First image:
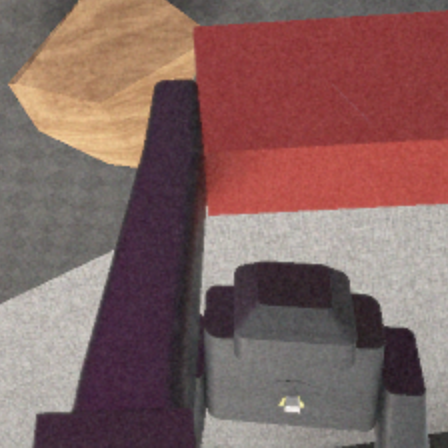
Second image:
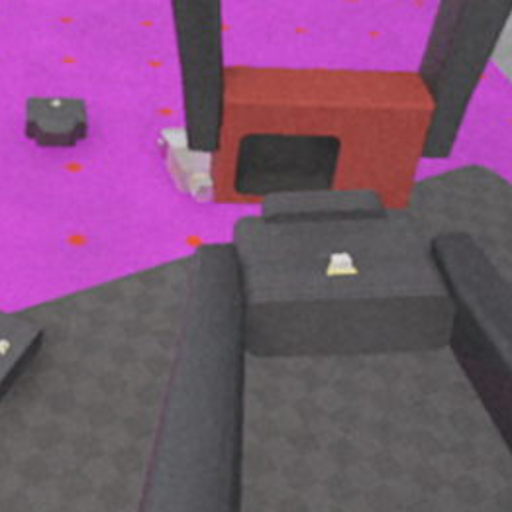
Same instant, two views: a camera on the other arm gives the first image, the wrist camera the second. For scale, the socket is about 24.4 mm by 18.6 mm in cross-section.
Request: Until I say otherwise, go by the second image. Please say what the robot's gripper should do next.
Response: Swing the gripped insert's rear end 5° to the far side, pivoting on its leading end. Roll it 6° clockwise, as seen from its rear end. Move the gripped insert 3.3 mm left and 9.8 mm to the far side. Then slide it straight in.
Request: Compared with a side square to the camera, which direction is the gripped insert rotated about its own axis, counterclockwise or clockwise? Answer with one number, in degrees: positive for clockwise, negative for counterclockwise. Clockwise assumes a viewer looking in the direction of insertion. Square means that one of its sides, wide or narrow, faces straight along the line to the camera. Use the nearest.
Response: 15
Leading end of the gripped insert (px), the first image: (293, 284)
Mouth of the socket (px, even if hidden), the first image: (288, 133)
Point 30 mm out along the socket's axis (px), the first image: (287, 239)
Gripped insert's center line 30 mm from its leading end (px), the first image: (289, 385)
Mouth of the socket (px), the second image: (286, 166)
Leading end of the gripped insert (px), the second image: (314, 212)
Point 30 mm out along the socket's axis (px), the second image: (308, 251)
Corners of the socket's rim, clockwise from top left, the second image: (239, 132), (343, 135), (330, 197), (231, 195)
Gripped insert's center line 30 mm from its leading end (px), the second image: (343, 312)
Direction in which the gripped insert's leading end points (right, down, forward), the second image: [0.02, -0.46, 0.89]
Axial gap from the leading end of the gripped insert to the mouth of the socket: 29.7 mm
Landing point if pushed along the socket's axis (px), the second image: (290, 130)
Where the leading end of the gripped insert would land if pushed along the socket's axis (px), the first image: (295, 177)
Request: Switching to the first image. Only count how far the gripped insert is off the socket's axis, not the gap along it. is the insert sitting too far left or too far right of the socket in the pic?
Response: too far right
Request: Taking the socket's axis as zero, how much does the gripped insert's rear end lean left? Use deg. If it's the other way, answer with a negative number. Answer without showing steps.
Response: 1
